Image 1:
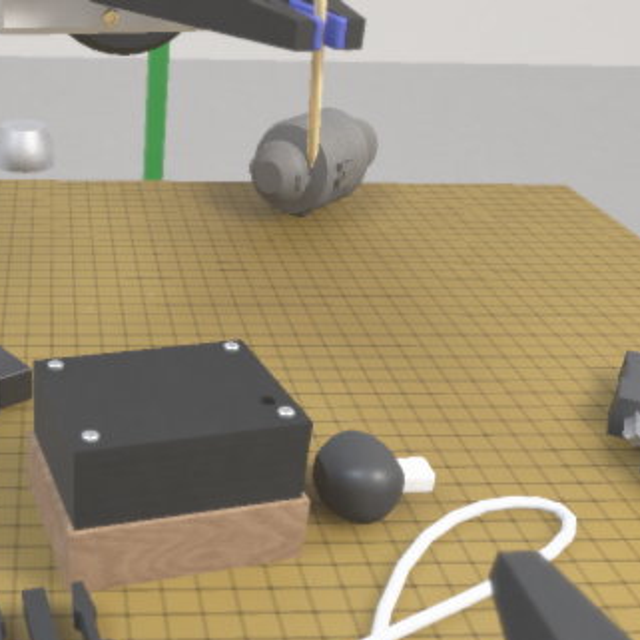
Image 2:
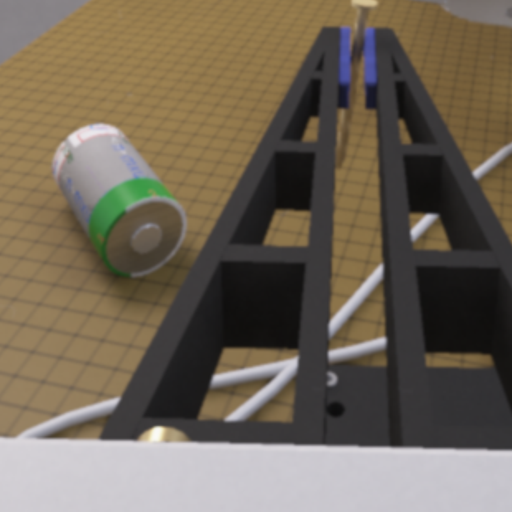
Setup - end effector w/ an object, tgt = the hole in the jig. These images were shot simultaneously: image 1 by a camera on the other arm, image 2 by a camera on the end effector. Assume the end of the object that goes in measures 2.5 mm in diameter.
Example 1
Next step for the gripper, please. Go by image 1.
Swing the object's tail end 4.4° right and 6.0° farther from the camera, pivoting on its tip. Move the object 3 mm left and 5 mm farther from the camera. Then slide it straight in.
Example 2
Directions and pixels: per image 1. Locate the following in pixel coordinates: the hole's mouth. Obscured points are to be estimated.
(267, 400)
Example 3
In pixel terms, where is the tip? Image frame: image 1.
(311, 167)
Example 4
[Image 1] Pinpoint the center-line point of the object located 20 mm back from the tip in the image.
(316, 77)
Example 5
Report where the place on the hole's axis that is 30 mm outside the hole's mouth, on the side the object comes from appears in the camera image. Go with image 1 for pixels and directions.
(280, 297)
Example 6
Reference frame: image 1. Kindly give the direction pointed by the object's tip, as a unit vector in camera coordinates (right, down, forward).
[0.07, 0.78, 0.62]
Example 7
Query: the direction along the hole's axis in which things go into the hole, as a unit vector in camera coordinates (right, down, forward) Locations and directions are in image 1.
[-0.02, 0.83, 0.55]
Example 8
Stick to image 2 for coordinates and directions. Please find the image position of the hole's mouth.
(335, 409)
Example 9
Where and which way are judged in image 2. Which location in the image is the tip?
(338, 170)
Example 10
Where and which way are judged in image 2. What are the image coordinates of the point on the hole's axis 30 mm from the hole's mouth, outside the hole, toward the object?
(338, 312)
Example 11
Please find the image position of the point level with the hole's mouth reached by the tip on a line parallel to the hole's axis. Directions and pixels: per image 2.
(333, 387)
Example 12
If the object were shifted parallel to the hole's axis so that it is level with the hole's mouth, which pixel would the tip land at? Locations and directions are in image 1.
(278, 411)
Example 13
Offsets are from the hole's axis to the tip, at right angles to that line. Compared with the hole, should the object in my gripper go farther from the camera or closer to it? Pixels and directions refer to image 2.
It should go closer to the camera.
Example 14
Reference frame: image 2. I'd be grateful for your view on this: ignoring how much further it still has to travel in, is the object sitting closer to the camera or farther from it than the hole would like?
farther
